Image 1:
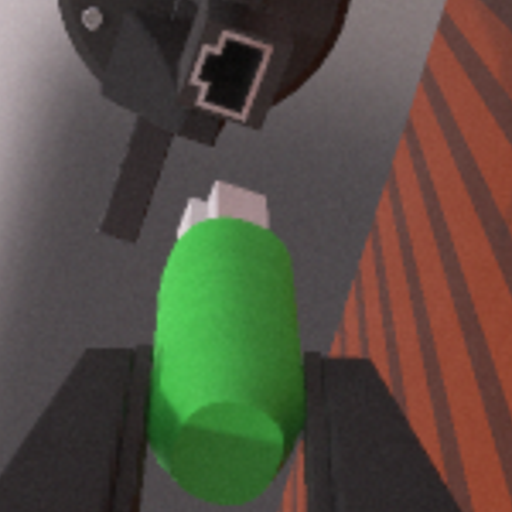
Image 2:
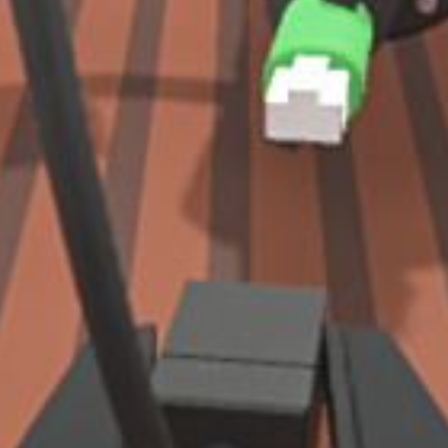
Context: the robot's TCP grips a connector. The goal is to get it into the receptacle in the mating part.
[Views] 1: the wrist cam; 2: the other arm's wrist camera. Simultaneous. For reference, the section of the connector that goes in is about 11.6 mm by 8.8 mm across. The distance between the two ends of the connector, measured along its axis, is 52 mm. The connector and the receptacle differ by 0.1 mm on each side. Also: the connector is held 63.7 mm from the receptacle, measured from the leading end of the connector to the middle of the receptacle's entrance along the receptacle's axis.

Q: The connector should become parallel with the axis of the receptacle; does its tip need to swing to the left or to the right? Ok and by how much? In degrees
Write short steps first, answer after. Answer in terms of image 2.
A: Tip at (304, 121)
50 mm back along its center line: (328, 24)
If it were straight, that would be at (328, 24)
The difference has a component of 0.1 px to the left
At about 5.34 px/mm, that's 0.1 / 5.34 = 0.0 mm
Its tail end leans asin(0.0 / 50) = 0° that way
Answer: 0°

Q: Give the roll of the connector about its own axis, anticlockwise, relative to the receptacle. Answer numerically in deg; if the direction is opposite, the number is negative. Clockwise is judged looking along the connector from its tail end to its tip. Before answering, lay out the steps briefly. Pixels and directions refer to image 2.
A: Across its tip, its midline runs from (266, 119) to (341, 123)
Matched to the receptacle, that would run from (266, 119) to (341, 123)
So it's rolled about 0°
Answer: 0

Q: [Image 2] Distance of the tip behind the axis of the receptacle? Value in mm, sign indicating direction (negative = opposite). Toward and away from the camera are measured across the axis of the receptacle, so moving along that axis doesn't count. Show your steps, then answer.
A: Image 2: tip at (304, 121), receptacle at (255, 342)
Image 1: tip at (225, 227), receptacle at (234, 75)
Let g be the gap along the axis, d the offset away from image 2's camera, and s the offset to the right in image 2
s ≈ -0.7 mm
In image 2 it looks 34.7 mm out along the axis: 0.52 g - 0.85 d = 34.7
In image 1 it looks -1.5 mm across the axis (right is positive): 0.99 d - 0.16 s = -1.5
Solving: g = 64.1 mm, d = -1.6 mm
Answer: -1.6
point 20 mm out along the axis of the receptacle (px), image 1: (235, 116)
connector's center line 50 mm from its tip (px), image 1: (226, 442)
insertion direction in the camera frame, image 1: [0.05, -0.37, 0.93]
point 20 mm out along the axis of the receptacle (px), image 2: (275, 261)
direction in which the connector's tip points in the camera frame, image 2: [-0.18, 0.37, -0.91]
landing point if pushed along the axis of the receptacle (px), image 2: (253, 329)
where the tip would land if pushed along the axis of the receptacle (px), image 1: (224, 70)

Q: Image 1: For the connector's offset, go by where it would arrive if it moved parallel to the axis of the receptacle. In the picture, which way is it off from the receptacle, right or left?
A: left

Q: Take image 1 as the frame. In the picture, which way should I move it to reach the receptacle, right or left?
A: right
